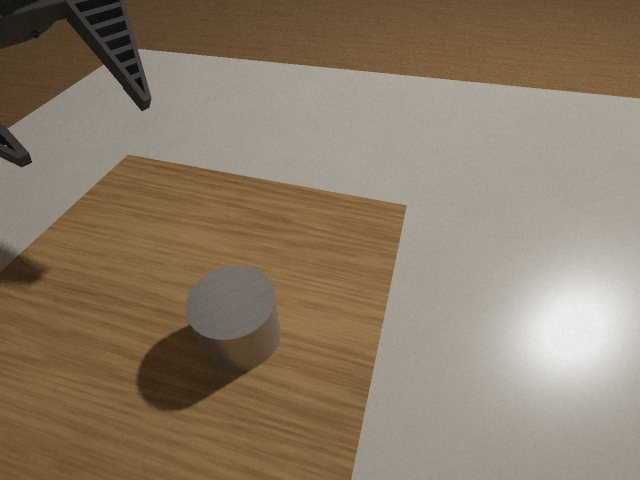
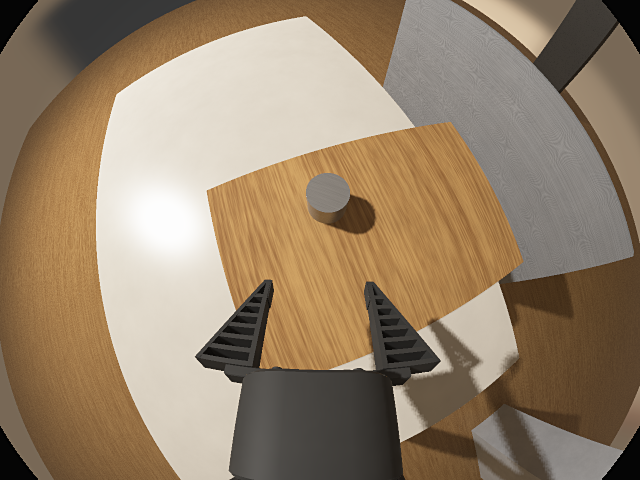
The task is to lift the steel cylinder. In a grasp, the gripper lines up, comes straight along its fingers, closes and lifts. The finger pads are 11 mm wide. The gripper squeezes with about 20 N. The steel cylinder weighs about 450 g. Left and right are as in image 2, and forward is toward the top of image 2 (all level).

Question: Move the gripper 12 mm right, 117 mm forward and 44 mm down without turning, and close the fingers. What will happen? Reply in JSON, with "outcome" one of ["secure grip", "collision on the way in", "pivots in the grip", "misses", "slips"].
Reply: {"outcome": "misses"}

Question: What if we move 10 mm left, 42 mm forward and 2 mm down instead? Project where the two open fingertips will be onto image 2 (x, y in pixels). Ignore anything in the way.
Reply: (263, 227) and (349, 228)

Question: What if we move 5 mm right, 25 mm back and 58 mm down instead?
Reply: (290, 315) and (357, 316)

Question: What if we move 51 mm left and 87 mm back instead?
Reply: (209, 394) and (290, 406)

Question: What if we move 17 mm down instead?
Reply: (277, 286) and (360, 287)
